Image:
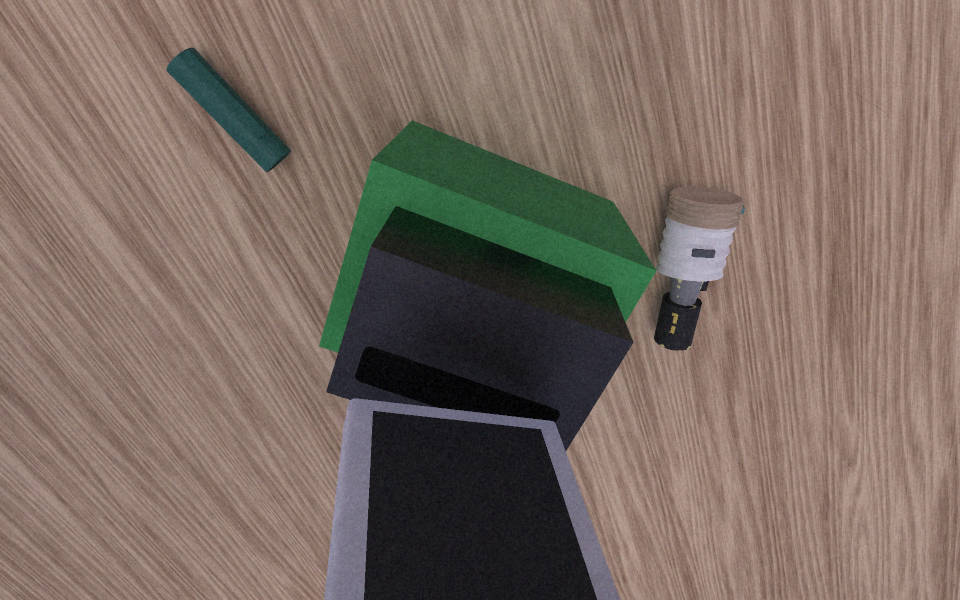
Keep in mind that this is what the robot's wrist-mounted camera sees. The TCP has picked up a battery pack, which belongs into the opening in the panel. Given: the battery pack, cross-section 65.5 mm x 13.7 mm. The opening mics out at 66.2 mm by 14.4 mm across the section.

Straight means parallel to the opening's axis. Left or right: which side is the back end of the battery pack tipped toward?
Right
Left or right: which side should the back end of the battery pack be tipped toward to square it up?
Left
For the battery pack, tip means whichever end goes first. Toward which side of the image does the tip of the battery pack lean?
Left
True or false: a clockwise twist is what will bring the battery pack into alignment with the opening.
True
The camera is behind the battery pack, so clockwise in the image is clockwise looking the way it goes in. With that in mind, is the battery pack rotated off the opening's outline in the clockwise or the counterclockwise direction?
It's rotated off in the counterclockwise direction.
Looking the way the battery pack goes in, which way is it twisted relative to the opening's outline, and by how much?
Counterclockwise, 5°
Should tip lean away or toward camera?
away
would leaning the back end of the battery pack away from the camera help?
no
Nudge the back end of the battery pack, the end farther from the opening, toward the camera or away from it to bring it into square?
Toward the camera
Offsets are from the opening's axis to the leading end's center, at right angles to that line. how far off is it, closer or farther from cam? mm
farther, 5.3 mm
